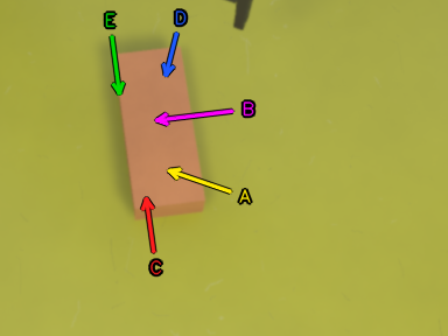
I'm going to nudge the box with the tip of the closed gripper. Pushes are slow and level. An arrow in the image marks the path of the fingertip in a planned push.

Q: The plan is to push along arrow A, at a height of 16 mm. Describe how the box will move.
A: It slides, and turns clockwise by about 20° (seen from above).
